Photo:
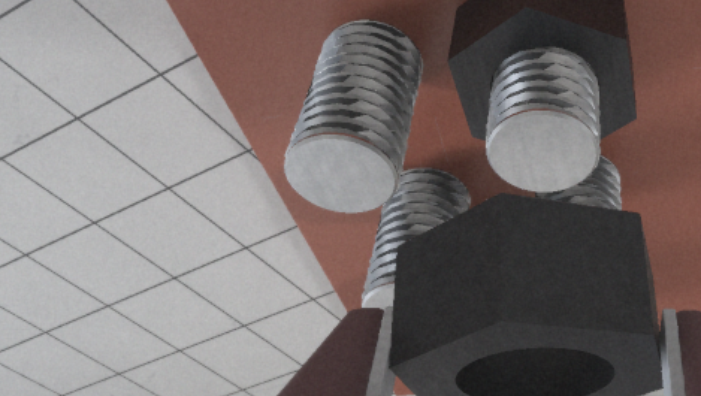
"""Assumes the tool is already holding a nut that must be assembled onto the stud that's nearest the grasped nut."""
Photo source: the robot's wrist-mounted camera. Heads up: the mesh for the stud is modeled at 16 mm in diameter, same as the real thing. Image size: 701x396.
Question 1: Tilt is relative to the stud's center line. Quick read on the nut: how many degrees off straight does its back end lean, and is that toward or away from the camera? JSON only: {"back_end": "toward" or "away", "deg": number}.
{"back_end": "away", "deg": 11.2}
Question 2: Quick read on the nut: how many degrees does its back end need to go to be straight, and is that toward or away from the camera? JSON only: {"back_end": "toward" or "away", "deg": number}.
{"back_end": "toward", "deg": 11.2}
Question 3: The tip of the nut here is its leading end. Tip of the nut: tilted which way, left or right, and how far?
3.9° to the left
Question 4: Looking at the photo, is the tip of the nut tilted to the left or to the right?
To the left.
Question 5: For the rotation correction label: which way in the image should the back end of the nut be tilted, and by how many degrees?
Left, 3.9°
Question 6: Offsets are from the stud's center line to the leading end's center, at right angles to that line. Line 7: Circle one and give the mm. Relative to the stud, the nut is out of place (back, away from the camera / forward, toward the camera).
Forward, toward the camera, 6.7 mm
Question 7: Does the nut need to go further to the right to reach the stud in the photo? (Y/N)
Y
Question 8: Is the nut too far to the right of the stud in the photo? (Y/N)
N
